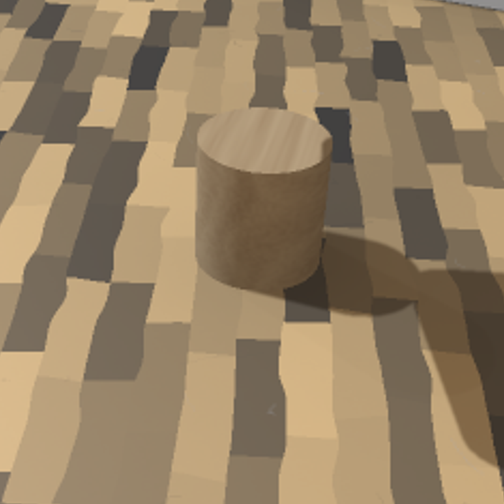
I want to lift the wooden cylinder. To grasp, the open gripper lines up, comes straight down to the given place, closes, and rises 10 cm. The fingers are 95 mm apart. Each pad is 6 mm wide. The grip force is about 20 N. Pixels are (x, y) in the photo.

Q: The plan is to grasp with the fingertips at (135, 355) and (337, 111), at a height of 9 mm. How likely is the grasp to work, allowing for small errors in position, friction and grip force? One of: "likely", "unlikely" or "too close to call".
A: likely
